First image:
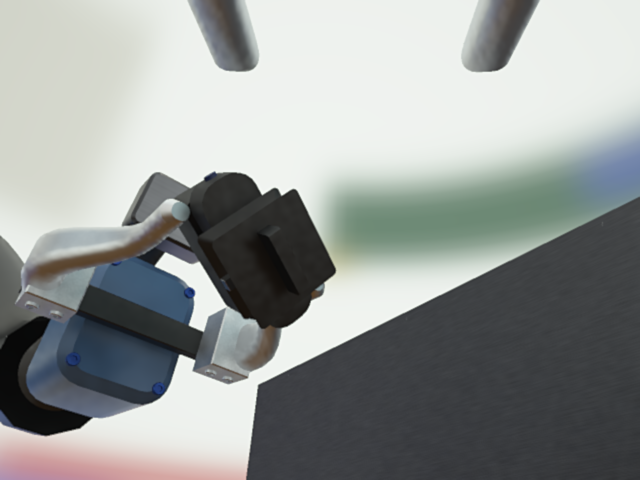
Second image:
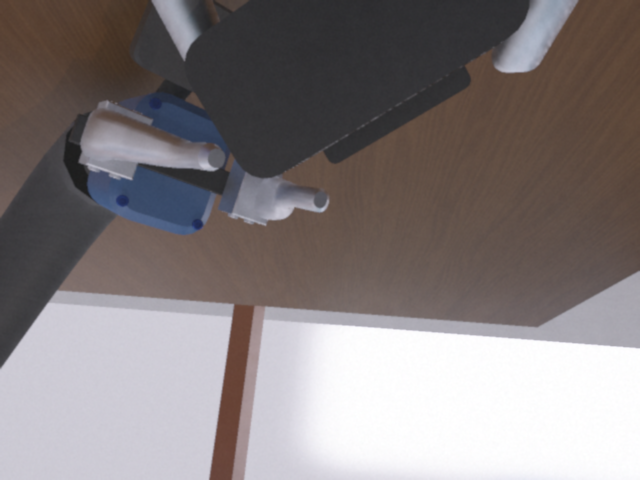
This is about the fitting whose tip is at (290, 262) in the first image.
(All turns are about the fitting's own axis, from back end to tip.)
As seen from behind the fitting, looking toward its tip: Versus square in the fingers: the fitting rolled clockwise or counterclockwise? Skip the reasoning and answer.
Counterclockwise

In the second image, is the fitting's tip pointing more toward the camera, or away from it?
Away

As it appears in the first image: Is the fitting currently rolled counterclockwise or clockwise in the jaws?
Clockwise

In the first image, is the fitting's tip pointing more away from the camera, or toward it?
Toward
